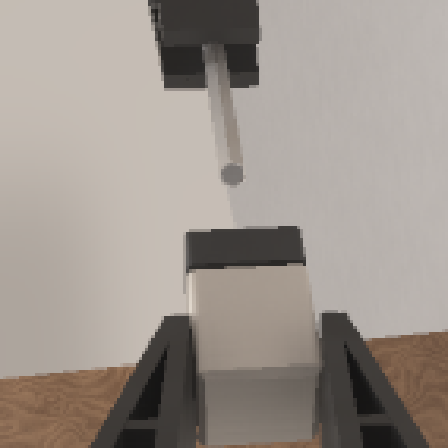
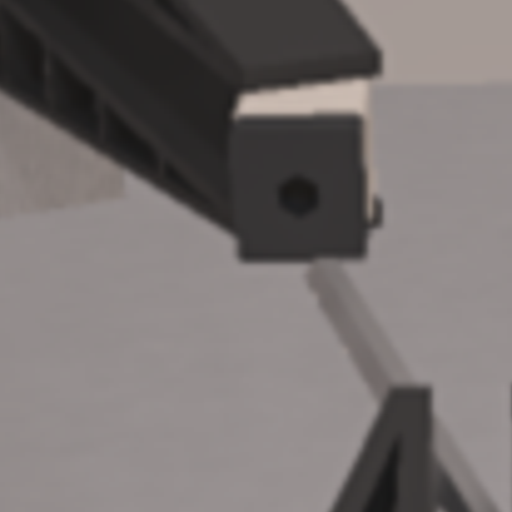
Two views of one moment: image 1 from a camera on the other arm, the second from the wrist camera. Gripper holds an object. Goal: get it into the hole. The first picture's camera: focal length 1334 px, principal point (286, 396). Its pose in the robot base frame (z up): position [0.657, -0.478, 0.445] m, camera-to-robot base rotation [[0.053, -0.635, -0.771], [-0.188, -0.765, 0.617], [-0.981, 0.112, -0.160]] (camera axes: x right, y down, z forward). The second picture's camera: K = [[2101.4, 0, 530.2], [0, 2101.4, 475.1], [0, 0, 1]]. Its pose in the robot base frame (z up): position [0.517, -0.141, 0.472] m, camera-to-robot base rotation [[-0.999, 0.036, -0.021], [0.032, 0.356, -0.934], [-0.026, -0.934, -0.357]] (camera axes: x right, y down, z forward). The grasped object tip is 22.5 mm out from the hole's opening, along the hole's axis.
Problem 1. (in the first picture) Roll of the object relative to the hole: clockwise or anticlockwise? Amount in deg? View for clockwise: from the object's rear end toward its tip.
Can't tell exactly from this view: somewhere between 8° anticlockwise and 38° anticlockwise. A closer look or another angle would help.
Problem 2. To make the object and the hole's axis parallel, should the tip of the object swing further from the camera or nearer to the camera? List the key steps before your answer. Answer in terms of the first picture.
Tip at (232, 174)
30 mm back along its center line: (219, 91)
If it were straight, that would be at (215, 47)
The difference has a component of 40.8 px further from the camera
At about 5.2 px/mm, that's 40.8 / 5.2 = 7.8 mm
Its rear end leans asin(7.8 / 30) = 15° that way, so its tip points nearer to the camera
So: Further
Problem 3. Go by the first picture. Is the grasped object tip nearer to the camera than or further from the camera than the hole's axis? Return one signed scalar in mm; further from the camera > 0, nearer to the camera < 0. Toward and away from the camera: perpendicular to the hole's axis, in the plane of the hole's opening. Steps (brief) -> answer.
The first picture: tip at (232, 174), hole at (241, 267)
The second picture: tip at (324, 275), hole at (298, 197)
Let g be the gap along the axis, d the offset away from the first picture's camera, and s the offset to the right in the first picture
s ≈ 0.3 mm
In the first picture it looks 13.2 mm out along the axis: 0.71 g - 0.7 d = 13.2
In the second picture it looks 4.0 mm across the axis (right is positive): 0.99 d + 0.15 s = 4.0
Solving: g = 22.5 mm, d = 4.0 mm
So: 4.0
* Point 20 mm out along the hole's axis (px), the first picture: (228, 165)
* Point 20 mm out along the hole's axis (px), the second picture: (285, 260)
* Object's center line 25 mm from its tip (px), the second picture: (385, 375)
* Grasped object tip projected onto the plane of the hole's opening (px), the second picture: (336, 202)
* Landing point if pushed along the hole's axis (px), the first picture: (247, 288)
